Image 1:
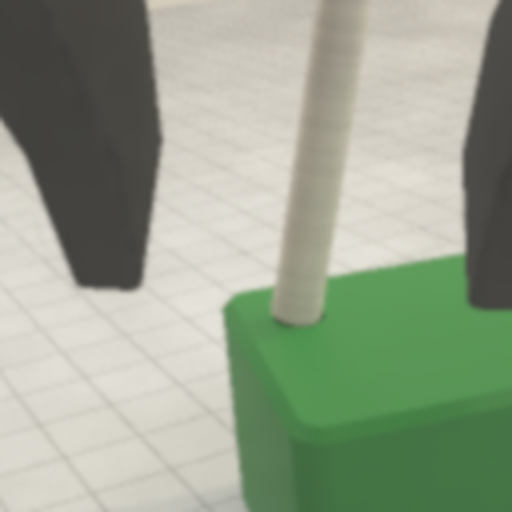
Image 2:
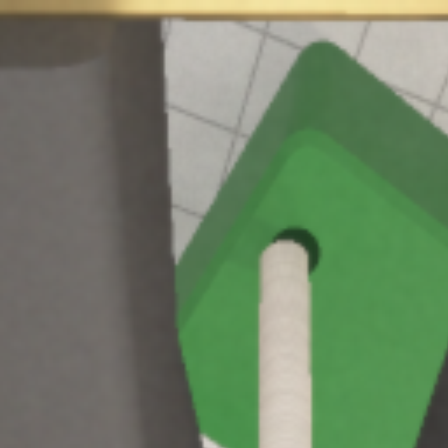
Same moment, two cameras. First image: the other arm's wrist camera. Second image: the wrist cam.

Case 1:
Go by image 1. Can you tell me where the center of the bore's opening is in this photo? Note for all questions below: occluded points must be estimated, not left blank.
x=299, y=316

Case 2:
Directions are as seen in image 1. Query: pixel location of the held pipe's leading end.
x=295, y=312

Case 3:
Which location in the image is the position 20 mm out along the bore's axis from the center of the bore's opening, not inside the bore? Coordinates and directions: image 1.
x=289, y=197

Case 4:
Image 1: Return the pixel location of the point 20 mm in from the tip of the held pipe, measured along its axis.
x=314, y=196

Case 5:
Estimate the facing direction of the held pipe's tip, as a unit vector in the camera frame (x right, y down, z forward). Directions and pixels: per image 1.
[-0.12, 0.92, 0.37]

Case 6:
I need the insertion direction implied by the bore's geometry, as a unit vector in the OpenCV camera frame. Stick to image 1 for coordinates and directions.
[0.09, 0.95, 0.29]

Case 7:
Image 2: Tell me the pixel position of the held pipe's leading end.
x=284, y=263

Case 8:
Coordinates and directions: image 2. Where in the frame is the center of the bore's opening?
x=294, y=253

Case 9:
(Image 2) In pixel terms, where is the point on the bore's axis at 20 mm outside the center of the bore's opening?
x=285, y=316

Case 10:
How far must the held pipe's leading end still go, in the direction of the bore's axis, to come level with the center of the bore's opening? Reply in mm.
2 mm

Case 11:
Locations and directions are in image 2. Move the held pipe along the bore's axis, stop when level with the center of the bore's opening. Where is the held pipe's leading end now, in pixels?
x=285, y=258

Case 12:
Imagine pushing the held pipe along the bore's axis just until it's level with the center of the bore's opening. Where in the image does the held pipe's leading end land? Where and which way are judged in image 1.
x=296, y=321

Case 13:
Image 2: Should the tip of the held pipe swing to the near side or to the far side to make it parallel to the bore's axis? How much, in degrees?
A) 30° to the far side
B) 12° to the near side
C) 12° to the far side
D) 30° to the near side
C

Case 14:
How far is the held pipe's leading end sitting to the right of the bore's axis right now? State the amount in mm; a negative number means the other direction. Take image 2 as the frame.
-1

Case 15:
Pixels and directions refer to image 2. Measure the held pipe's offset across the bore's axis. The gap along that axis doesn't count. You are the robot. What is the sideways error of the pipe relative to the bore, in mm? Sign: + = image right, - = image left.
-1 mm

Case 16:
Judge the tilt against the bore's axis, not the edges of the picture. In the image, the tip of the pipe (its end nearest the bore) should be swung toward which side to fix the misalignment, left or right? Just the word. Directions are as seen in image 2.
right

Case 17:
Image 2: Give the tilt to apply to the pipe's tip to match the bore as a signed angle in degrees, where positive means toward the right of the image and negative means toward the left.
+6°

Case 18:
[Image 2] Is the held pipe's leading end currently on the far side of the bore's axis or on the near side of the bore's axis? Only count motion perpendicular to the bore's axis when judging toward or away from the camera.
far side

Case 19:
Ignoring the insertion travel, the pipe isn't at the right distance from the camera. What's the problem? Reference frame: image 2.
It's too far from the camera.
